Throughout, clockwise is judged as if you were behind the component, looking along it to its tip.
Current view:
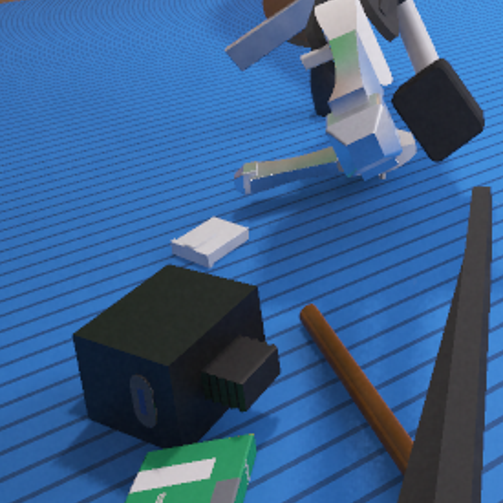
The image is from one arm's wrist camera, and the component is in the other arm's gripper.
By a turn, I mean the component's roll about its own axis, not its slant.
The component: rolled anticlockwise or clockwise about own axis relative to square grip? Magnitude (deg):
Anticlockwise, 13°
